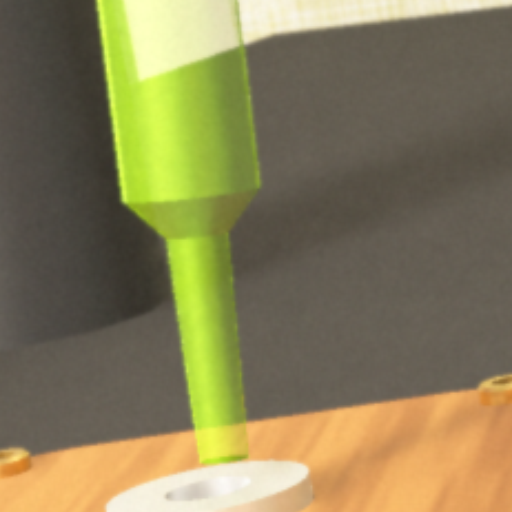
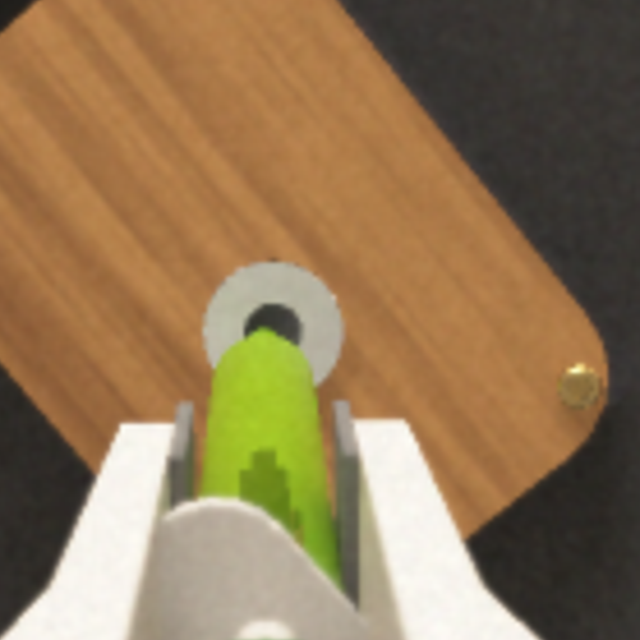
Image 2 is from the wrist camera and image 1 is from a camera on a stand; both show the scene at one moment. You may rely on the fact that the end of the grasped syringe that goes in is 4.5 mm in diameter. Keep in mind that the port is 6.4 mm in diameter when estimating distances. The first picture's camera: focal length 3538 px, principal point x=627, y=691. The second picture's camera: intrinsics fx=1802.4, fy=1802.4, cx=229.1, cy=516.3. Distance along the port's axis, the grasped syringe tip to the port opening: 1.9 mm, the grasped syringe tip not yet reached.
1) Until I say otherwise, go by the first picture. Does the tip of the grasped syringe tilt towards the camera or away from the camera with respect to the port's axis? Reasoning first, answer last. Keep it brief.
If it were straight, the grasped syringe would be seen about 78° from end-on
It's seen about 82° from end-on
Its rear end leans 82 - 78 = 4° away from the camera, so its tip points towards the camera
So: Towards

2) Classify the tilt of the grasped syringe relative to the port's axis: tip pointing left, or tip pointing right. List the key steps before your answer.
Tip at x=224, y=459
30 mm back along its center line: x=174, y=46
If it were straight, that would be at x=143, y=52
The difference has a component of 31.4 px right
At about 14.09 px/mm, that's 31.4 / 14.09 = 2.2 mm
Its rear end leans asin(2.2 / 30) = 4° that way, so its tip points left
So: Left
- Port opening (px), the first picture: x=207, y=488
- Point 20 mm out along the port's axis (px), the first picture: x=153, y=221
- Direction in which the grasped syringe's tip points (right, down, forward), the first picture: [0.10, 0.97, 0.22]
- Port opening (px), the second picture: x=273, y=332
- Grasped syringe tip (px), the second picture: x=262, y=345
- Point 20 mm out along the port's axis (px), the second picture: x=273, y=351
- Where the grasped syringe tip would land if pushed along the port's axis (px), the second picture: x=262, y=344
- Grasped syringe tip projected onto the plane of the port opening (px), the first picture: x=229, y=484

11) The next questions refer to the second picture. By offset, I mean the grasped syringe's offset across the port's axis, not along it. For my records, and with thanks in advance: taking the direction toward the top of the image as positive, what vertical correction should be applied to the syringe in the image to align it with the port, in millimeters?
+1.2 mm

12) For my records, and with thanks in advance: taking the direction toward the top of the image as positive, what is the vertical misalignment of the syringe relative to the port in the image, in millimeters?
-1.2 mm
